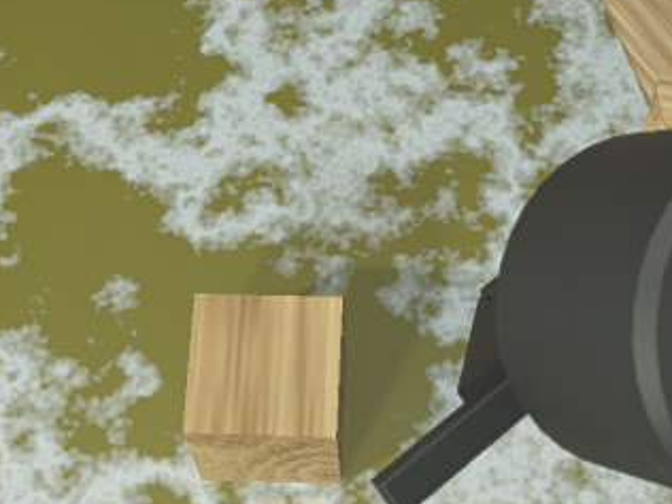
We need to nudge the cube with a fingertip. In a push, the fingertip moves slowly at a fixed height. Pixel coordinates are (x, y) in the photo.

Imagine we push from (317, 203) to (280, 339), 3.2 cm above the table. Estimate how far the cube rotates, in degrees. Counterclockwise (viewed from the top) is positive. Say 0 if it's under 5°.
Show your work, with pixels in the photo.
In the photo, it goes mostly down.
The center of mass is at (269, 391). Projected to the push's height, it's at (267, 379).
The push's line passes through the center of mass.
Pushing down, through the center of mass, slides it with almost no turn.
Answer: 0
